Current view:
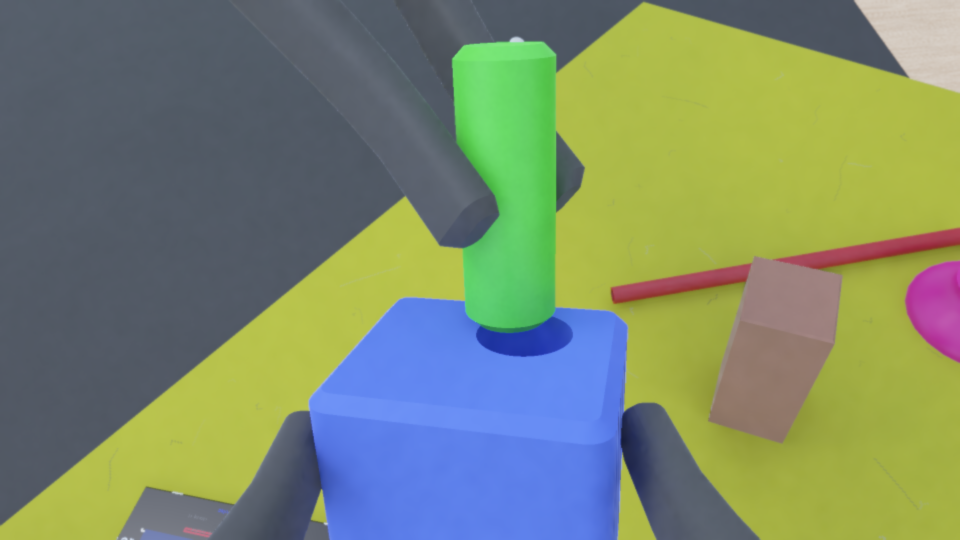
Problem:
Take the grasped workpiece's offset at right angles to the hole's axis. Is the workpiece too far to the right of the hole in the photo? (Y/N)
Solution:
N

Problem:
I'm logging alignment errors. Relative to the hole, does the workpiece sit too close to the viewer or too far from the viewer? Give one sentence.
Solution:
It sits too far from the viewer.

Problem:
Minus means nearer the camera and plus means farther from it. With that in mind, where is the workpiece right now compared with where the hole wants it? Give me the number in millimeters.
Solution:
+5.4 mm
